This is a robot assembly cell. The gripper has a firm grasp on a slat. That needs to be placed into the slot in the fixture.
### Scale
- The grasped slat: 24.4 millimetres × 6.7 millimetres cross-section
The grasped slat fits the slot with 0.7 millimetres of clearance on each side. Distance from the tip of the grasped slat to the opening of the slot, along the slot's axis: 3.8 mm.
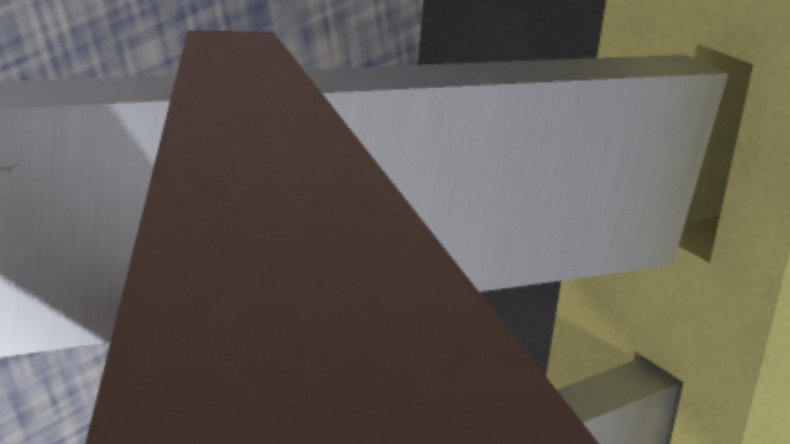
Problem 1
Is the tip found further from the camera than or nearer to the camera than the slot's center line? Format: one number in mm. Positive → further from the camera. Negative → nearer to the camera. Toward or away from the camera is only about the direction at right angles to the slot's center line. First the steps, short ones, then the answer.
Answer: Tip at x=679, y=161, slot at x=702, y=154
Gap along the axis ≈ 3.8 mm
Pushed straight in, it lands at x=701, y=154
Its miss has a component of 0.9 px further from the camera
Scale that way ≈ 6.65 px/mm
Offset = 0.9 / 6.65 = 0.1 mm
Answer: +0.1

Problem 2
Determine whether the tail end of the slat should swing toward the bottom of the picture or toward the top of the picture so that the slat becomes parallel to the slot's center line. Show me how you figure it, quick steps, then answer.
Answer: Tip at x=679, y=161
50 mm back along its center line: x=315, y=193
If it were straight, that would be at x=333, y=261
The difference has a component of 70.3 px toward the top of the picture
At about 9.91 px/mm, that's 70.3 / 9.91 = 7.1 mm
Its tail end leans asin(7.1 / 50) = 8° that way, so its tip points toward the bottom of the picture
Answer: Down

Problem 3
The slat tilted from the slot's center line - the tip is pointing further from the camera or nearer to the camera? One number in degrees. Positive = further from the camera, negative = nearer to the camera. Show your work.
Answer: If it were straight, the slat would be seen about 43° from end-on
It's seen about 44° from end-on
Its tail end leans 44 - 43 = 1° further from the camera, so its tip points nearer to the camera
Answer: -1
